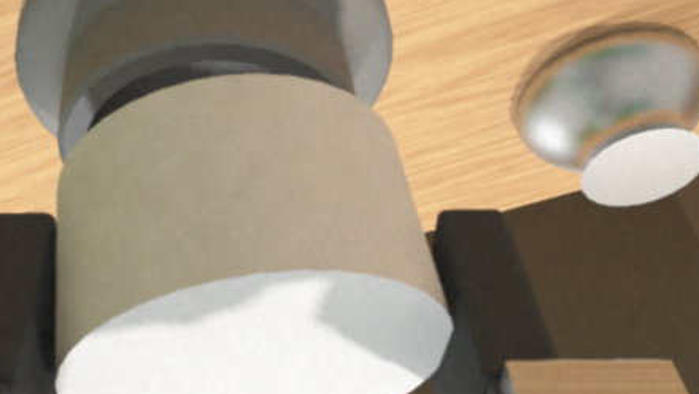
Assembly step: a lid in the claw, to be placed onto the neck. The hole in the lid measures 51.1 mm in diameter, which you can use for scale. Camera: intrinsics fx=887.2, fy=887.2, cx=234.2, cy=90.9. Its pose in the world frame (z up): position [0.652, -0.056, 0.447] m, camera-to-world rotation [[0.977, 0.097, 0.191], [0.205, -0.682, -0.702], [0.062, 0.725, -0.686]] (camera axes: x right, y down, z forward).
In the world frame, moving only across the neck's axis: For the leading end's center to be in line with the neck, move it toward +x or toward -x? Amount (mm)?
2.8 mm -x

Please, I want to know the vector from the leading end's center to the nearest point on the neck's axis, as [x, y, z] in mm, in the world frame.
[-2.8, 0.0, 0.0]

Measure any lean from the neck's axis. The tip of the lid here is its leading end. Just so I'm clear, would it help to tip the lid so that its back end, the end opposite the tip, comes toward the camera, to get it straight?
Yes

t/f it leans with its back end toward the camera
false

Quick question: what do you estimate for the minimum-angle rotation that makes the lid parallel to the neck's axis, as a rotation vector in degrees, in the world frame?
[-1, -4, 0]

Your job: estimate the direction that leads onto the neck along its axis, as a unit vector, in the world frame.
[0.00, 0.00, -1.00]

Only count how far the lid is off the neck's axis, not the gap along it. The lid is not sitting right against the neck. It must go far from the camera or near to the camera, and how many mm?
Near to the camera, by 0.6 mm.

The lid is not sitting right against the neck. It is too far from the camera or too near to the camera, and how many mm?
Too far from the camera, by 0.6 mm.

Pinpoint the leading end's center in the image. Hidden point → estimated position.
(229, 187)

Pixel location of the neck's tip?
(210, 149)

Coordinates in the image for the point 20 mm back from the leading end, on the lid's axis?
(246, 299)

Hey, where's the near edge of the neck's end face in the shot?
(202, 44)

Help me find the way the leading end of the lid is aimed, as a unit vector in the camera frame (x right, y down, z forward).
[-0.13, -0.75, 0.65]

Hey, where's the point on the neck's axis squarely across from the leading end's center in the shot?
(212, 186)

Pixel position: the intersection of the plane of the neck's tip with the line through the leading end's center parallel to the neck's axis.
(227, 150)

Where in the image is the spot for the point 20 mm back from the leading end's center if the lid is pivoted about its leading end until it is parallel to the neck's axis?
(237, 297)

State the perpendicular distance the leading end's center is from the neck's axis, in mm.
2.8

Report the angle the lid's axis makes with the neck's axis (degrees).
4
